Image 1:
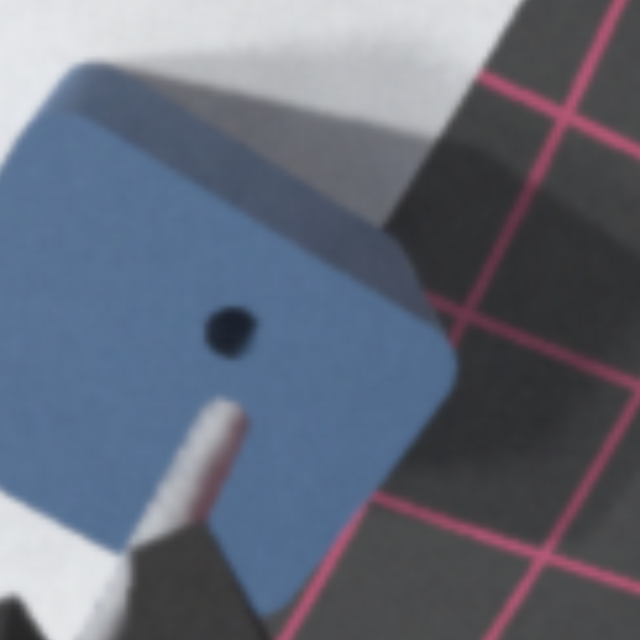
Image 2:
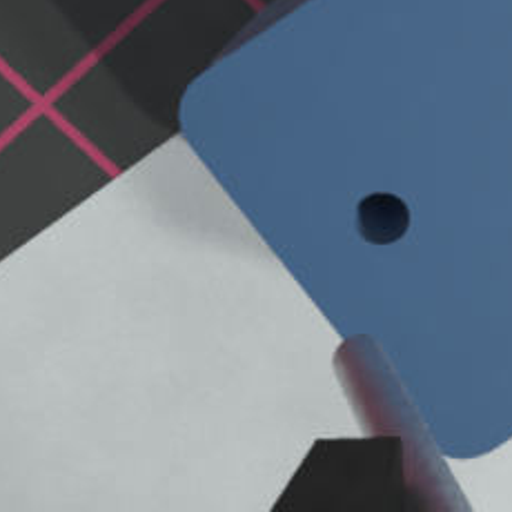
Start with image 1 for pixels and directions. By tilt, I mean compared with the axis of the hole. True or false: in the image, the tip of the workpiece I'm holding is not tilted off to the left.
True
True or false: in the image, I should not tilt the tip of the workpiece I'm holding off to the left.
False
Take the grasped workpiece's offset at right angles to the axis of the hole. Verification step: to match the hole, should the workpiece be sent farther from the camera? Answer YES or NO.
YES
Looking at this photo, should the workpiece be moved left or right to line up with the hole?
It should be moved right.
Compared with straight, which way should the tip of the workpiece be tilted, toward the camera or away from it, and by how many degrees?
Away from the camera, 9°
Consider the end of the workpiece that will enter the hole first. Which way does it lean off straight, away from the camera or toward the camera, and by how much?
Toward the camera, 9°
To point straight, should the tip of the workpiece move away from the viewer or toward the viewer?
away
